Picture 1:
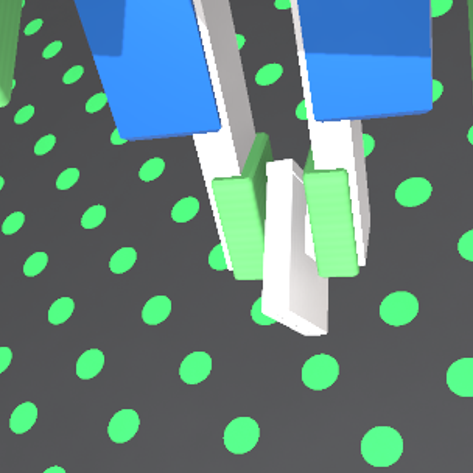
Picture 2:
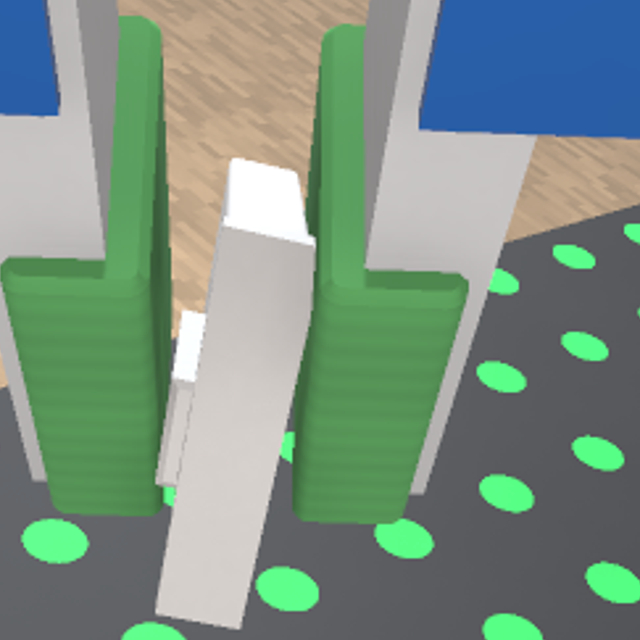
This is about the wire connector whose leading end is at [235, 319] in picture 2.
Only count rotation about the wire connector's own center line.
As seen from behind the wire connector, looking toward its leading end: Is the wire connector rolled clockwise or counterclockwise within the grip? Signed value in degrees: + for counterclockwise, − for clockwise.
-10

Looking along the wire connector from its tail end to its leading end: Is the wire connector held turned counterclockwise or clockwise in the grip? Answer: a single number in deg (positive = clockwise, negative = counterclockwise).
+10

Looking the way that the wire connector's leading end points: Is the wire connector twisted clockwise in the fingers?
Yes
